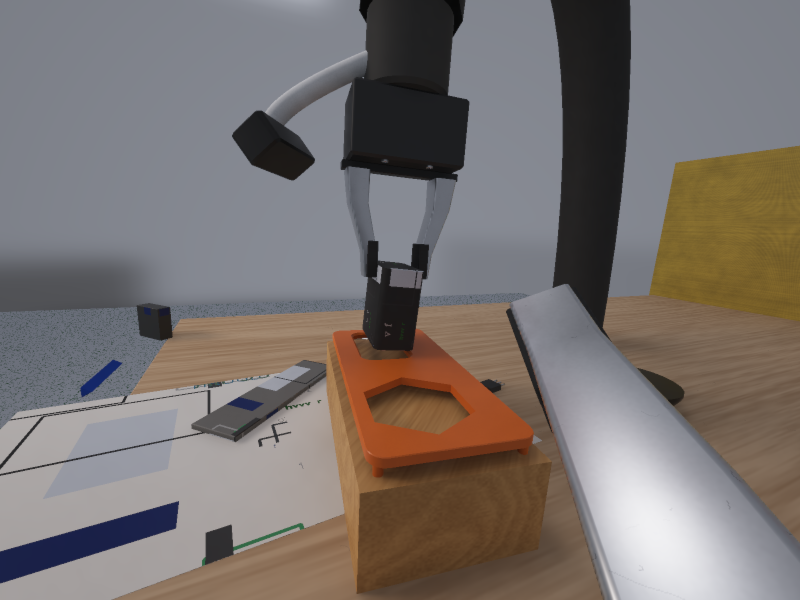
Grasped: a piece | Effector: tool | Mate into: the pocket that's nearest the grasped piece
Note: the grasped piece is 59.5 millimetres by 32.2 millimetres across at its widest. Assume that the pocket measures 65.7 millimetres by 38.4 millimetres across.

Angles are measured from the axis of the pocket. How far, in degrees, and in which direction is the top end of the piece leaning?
4° to the right

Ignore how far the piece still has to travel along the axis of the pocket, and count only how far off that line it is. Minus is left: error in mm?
5 mm

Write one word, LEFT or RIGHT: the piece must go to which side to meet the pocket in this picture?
LEFT

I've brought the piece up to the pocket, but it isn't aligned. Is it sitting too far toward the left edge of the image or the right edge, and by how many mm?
The right edge, 5 mm
